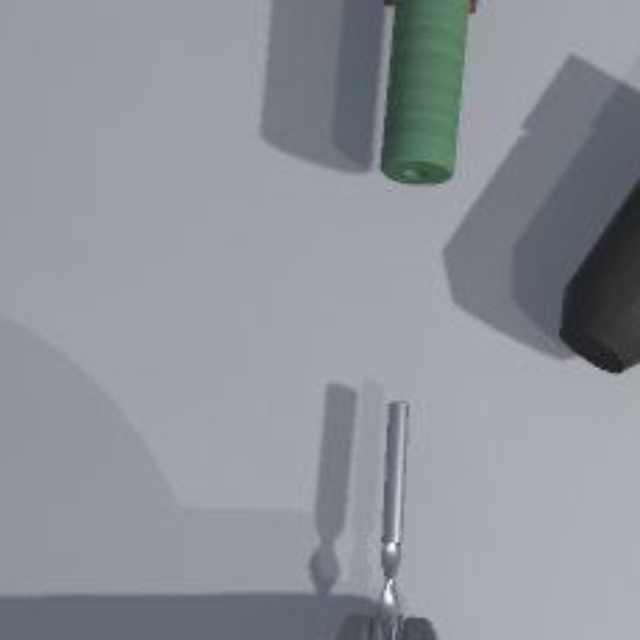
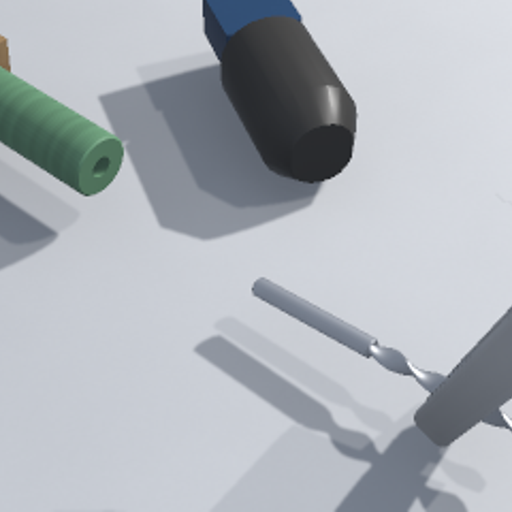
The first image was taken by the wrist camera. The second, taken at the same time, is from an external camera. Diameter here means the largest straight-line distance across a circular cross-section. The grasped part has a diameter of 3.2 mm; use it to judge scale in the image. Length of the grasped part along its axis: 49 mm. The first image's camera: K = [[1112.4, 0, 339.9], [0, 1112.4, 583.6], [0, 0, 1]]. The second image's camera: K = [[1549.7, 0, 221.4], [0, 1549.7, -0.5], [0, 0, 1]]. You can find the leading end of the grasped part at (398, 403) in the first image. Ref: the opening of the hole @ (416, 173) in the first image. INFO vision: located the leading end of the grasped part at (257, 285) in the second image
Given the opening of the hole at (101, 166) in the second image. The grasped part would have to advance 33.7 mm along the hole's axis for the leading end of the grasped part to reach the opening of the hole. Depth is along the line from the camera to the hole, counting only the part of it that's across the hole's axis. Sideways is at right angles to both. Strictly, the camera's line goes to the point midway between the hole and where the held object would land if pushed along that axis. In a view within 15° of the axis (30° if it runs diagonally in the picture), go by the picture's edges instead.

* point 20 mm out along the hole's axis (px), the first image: (404, 306)
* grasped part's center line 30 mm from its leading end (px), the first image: (389, 595)
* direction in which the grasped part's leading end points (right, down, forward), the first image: [0.05, -1.00, 0.02]
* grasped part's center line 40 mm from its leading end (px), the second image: (477, 406)
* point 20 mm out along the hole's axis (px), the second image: (189, 221)
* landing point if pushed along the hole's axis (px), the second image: (106, 189)
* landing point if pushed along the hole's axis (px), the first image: (418, 186)
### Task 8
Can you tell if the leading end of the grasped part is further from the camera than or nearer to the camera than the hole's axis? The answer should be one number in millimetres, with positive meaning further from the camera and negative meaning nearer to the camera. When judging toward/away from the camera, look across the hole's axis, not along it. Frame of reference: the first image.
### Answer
6
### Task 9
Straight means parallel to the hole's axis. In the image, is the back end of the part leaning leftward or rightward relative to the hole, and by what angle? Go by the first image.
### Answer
Rightward, 2°
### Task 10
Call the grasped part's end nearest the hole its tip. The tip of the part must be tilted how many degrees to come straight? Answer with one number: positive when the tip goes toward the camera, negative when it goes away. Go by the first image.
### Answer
+2°
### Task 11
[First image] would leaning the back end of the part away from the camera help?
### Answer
yes
